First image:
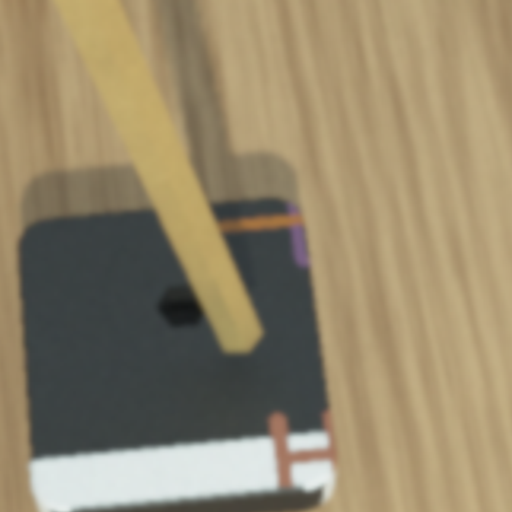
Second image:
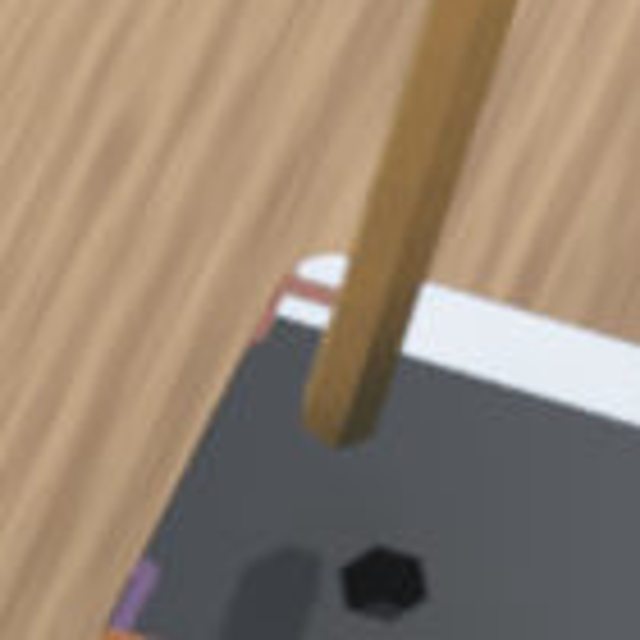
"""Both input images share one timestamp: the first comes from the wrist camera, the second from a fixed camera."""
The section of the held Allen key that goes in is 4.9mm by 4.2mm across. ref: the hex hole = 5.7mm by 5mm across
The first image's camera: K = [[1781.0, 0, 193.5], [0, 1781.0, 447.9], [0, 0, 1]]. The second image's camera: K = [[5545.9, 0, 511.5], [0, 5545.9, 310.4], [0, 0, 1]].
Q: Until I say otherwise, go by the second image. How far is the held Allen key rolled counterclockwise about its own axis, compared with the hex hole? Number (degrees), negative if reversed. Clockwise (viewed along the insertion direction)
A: -13

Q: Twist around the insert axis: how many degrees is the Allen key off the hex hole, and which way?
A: 13°, clockwise

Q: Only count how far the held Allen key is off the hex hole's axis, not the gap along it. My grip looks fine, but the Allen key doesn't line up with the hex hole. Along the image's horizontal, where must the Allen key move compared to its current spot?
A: To the right of it.

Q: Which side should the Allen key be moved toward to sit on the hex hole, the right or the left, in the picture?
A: right

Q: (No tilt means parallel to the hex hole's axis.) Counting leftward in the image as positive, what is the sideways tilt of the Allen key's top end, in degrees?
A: -10°

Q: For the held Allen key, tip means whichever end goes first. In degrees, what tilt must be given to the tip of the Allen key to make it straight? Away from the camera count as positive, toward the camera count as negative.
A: -5°

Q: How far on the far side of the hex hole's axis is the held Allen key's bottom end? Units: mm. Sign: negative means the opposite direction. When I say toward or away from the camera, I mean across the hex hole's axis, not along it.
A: 8.2

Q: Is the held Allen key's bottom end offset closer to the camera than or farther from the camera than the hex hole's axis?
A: Farther

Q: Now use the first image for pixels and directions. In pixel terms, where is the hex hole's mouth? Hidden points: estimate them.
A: (182, 305)

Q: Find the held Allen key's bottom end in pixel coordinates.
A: (239, 333)

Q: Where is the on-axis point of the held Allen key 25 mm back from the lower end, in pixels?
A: (186, 216)

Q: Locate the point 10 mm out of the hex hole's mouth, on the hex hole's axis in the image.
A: (180, 260)

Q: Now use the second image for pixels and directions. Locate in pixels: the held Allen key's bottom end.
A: (338, 417)

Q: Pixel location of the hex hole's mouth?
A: (383, 583)

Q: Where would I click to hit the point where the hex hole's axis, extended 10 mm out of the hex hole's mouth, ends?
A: (382, 484)

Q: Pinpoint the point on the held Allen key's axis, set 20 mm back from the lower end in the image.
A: (398, 231)

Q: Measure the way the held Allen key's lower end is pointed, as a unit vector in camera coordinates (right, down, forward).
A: [-0.19, 0.54, 0.82]

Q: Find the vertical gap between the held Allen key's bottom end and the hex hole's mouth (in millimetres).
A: 5.4

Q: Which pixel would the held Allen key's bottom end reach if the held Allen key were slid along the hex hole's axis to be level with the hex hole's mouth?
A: (339, 471)

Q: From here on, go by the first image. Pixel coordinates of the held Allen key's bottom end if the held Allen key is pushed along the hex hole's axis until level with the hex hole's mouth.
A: (239, 356)
